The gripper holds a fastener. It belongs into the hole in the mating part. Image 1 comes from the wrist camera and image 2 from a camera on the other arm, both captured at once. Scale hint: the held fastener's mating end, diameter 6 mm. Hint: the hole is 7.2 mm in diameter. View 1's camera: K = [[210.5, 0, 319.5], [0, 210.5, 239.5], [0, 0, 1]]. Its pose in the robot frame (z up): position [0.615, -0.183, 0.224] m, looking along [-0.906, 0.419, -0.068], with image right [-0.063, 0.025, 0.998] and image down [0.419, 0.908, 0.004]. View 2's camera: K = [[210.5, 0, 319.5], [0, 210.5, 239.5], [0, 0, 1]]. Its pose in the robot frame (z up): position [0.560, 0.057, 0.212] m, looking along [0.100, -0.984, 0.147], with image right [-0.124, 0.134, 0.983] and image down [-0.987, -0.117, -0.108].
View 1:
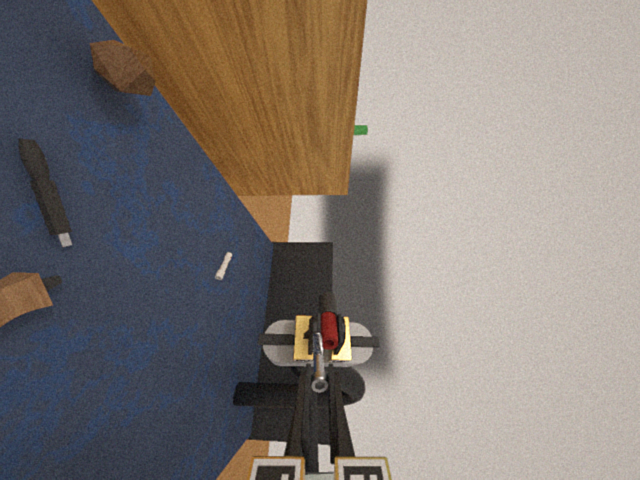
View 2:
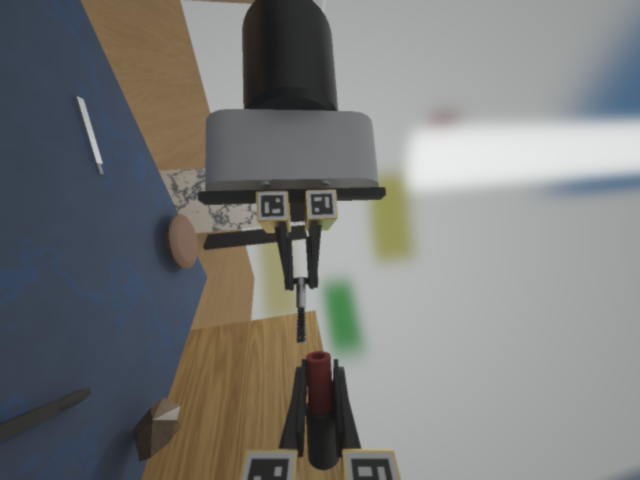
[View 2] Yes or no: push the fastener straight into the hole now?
No. Swing the fastener's rear end 3 degrees to the left and 12 degrees nearer to the camera, pivoting on its tip. Shift the fastener 8.6 mm to the right and 10.8 mm nearer to the camera. Then push it straight in.
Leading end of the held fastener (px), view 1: (317, 336)
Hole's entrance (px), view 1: (329, 343)
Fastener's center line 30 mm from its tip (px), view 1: (319, 375)
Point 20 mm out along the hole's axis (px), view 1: (330, 371)
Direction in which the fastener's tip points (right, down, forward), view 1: [-0.05, -0.23, 0.97]
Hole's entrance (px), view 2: (318, 356)
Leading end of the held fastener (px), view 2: (301, 342)
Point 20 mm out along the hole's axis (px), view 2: (315, 315)
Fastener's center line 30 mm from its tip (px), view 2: (301, 287)
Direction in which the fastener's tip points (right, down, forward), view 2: [0.03, 0.95, -0.31]
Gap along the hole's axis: 3.8 mm
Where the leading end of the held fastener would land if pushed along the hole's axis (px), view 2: (301, 349)
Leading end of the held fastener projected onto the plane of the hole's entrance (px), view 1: (317, 331)
